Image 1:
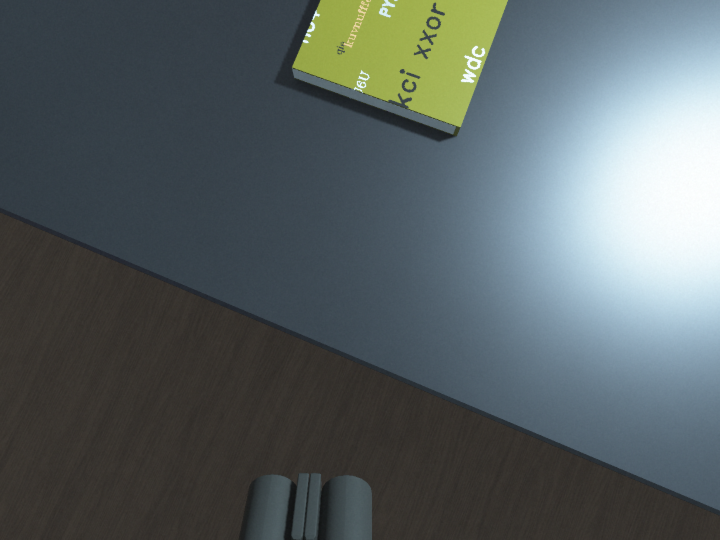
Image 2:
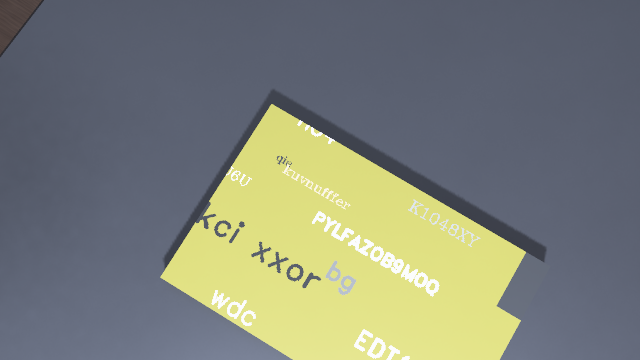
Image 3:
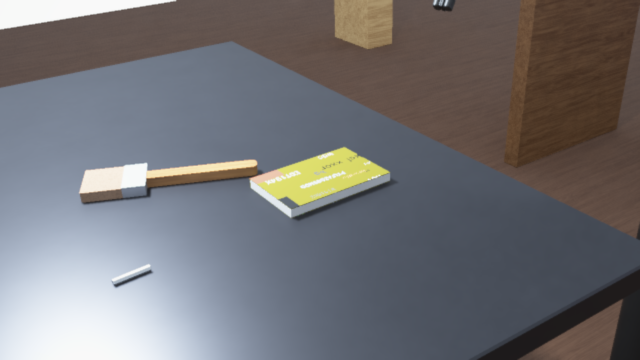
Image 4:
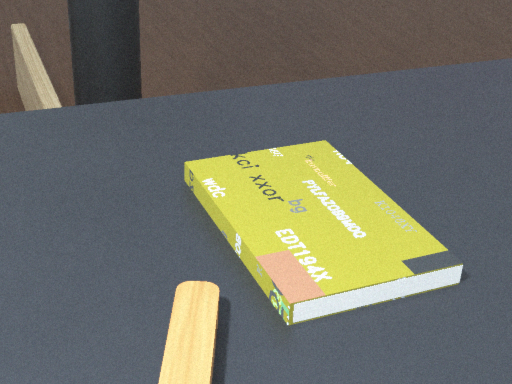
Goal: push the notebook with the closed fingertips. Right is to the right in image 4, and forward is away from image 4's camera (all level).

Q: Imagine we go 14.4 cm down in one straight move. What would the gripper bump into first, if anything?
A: Nothing
